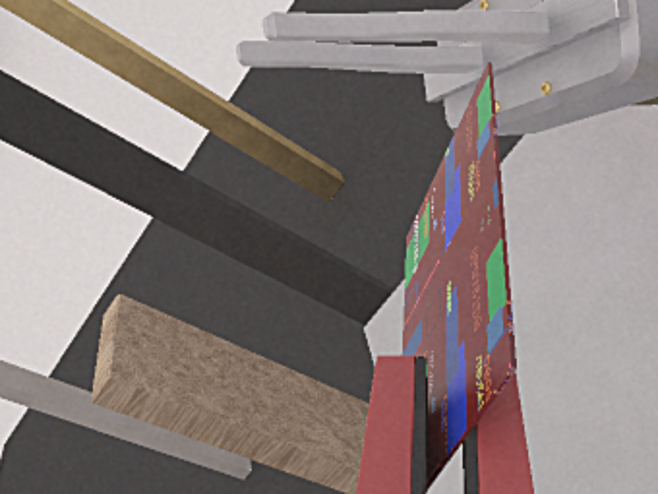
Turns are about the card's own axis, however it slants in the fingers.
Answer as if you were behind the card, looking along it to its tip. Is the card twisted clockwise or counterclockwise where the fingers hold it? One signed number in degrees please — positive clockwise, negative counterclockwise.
+21
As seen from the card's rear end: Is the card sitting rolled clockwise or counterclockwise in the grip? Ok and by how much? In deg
clockwise, 21°
